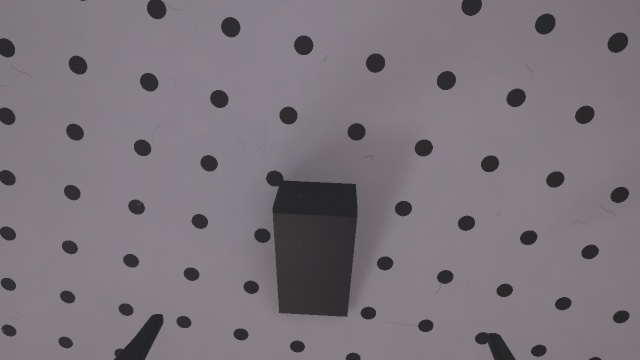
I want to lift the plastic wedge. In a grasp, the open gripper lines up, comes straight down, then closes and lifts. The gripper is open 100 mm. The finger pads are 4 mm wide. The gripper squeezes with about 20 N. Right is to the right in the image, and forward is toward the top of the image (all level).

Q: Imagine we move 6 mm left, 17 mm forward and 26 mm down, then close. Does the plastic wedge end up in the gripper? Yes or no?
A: Yes
